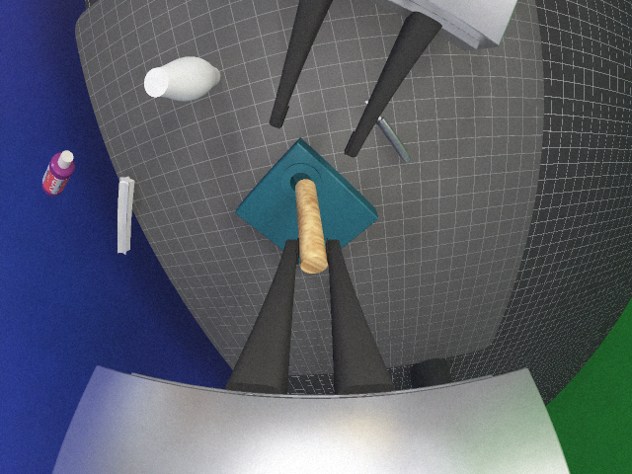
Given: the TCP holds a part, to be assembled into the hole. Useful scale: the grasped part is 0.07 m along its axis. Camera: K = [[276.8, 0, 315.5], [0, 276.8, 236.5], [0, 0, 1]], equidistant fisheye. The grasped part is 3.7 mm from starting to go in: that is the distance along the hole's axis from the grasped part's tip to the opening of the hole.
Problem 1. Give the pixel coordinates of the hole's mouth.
[301, 183]

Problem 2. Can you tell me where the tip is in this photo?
[305, 187]

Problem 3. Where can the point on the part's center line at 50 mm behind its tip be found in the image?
[311, 238]

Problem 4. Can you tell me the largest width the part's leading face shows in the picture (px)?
20 px

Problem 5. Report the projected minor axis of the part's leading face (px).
16 px

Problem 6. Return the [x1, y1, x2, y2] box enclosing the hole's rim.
[290, 172, 312, 193]

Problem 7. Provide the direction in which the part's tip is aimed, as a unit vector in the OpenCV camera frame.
[-0.09, -0.72, 0.69]

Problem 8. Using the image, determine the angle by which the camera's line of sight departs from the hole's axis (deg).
22°

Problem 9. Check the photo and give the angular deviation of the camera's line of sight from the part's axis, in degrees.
36°

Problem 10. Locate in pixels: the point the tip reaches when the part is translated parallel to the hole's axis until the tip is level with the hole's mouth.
[305, 185]

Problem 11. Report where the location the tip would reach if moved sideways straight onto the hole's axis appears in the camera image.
[300, 184]

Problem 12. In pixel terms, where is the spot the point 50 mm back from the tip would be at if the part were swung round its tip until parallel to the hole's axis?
[297, 222]

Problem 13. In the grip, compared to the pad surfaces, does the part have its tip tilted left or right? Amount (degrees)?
left, 5°

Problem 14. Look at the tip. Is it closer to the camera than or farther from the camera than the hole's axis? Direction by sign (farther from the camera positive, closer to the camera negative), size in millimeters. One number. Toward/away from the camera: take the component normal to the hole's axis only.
+1.1

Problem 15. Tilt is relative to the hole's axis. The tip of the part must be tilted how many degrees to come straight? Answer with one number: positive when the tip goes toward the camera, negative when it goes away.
-11°

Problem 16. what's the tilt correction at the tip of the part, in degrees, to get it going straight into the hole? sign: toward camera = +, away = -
-11°

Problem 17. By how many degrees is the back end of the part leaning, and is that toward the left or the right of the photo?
11°, toward the right.

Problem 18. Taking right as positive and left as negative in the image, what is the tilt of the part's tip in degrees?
-11°
